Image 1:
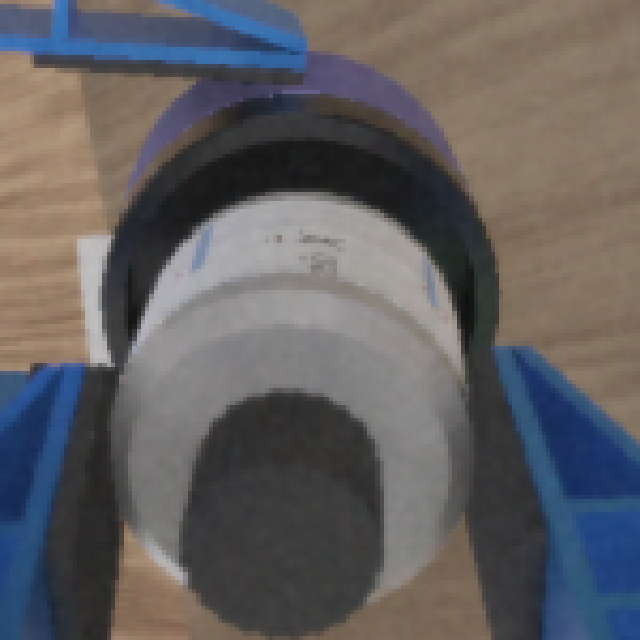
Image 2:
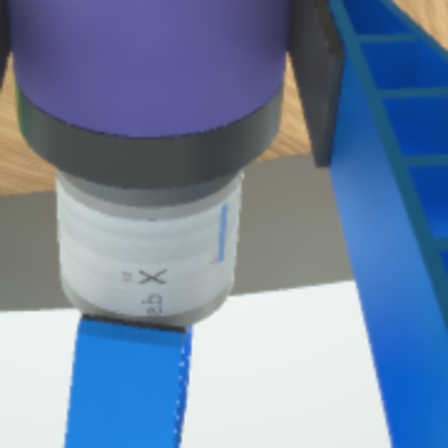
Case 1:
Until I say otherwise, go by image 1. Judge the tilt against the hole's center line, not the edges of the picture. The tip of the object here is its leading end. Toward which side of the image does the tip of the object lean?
Right
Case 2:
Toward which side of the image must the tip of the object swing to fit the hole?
Left
